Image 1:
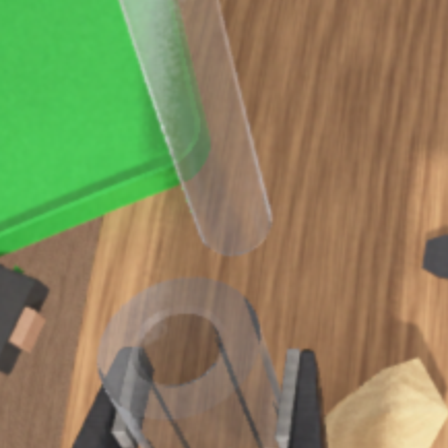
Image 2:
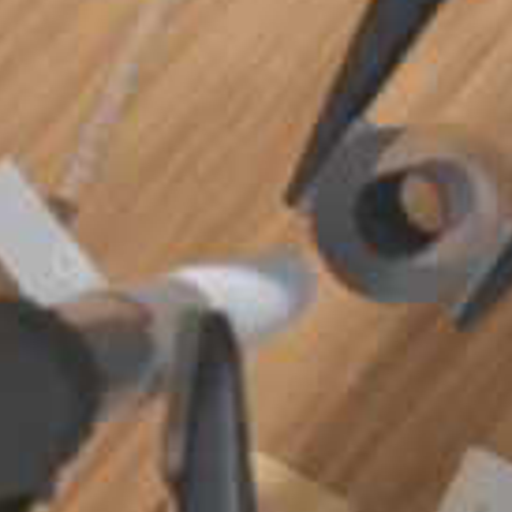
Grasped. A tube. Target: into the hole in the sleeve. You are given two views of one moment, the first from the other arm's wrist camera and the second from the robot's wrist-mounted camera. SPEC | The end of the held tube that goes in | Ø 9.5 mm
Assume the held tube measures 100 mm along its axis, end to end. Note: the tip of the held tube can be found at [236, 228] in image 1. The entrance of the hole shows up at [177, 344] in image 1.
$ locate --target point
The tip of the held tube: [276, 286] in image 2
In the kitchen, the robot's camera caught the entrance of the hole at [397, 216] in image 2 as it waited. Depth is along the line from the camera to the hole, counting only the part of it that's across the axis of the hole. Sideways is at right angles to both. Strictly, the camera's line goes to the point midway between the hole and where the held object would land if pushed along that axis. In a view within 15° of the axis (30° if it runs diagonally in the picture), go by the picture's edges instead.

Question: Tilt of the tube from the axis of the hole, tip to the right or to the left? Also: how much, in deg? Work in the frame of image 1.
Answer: 1° right

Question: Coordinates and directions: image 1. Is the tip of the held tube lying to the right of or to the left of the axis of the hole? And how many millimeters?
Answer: 12.1 mm right

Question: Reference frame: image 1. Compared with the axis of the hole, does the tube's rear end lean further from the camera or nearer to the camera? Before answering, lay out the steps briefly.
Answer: Tip at [236, 228]
30 mm back along its center line: [183, 49]
If it were straight, that would be at [185, 41]
The difference has a component of 7.0 px nearer to the camera
At about 5.47 px/mm, that's 7.0 / 5.47 = 1.3 mm
Its rear end leans asin(1.3 / 30) = 2° that way, so its tip points further from the camera
So: Nearer

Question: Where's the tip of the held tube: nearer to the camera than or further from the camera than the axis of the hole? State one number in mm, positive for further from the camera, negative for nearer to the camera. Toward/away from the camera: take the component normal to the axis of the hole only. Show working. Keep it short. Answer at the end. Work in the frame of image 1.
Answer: Tip at [236, 228], hole at [177, 344]
Gap along the axis ≈ 5.3 mm
Pushed straight in, it lands at [244, 254]
Its miss has a component of 60.8 px further from the camera
Scale that way ≈ 6.04 px/mm
Offset = 60.8 / 6.04 = 10.1 mm
So: +10.1
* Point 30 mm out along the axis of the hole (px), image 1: [105, 175]
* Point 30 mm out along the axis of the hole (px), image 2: [356, 236]
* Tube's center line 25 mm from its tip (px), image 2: [232, 304]
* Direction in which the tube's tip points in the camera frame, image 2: [0.02, -0.04, 1.00]
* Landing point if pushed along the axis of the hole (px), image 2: [285, 281]

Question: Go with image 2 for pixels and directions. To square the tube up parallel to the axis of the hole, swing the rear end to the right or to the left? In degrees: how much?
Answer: 1° left
